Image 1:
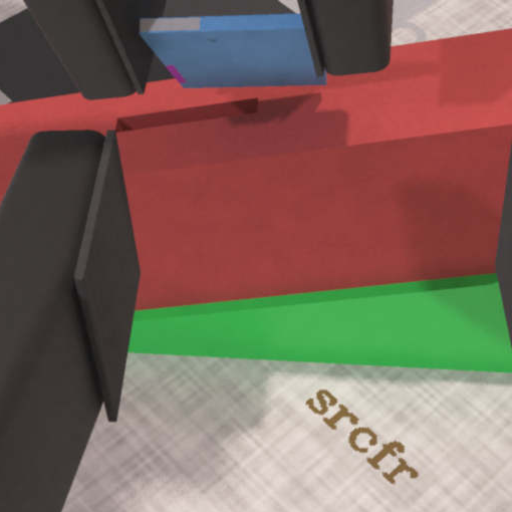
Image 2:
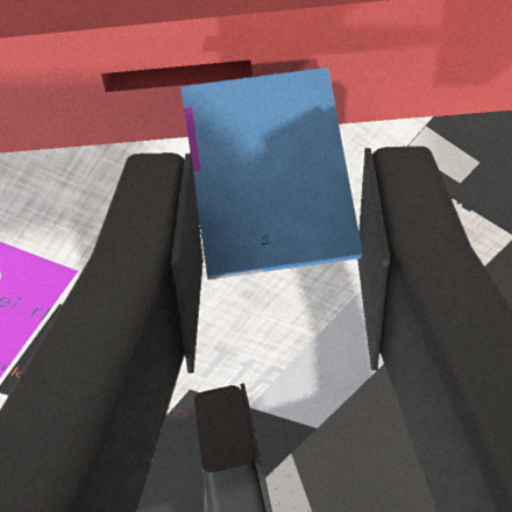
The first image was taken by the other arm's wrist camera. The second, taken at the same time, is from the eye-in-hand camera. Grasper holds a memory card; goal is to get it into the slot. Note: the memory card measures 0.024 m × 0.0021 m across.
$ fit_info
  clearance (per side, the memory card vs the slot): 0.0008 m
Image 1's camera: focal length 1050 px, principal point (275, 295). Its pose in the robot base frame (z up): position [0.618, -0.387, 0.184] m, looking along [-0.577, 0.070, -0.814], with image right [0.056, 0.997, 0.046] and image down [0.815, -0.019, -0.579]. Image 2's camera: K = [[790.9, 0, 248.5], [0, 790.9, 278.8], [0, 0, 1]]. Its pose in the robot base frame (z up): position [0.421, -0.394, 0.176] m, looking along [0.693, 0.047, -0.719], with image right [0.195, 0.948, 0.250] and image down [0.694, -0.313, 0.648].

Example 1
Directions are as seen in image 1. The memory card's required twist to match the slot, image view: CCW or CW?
CCW
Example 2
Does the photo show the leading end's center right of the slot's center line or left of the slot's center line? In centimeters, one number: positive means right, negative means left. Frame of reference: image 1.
1.3
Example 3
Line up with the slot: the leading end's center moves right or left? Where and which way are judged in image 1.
Left
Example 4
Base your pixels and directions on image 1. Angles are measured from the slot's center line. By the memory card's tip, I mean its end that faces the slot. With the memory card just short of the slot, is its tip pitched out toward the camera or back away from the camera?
Back away from the camera
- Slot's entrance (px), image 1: (186, 115)
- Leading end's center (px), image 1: (254, 80)
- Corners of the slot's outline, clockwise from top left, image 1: (117, 117), (258, 97), (257, 112), (114, 132)
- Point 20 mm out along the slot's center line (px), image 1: (149, 25)
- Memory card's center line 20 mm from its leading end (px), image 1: (237, 47)
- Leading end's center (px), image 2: (254, 79)
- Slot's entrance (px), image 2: (176, 76)
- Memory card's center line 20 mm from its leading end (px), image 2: (273, 194)
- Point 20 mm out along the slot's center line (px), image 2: (166, 143)
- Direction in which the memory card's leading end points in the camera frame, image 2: [-0.14, -0.96, 0.24]
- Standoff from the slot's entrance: 0.5 cm
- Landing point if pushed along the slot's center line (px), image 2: (254, 64)
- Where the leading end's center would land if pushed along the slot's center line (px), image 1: (261, 101)
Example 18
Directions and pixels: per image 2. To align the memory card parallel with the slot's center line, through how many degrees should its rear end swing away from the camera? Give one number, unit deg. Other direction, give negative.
-31
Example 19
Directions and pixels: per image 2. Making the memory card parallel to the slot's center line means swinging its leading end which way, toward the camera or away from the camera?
Away
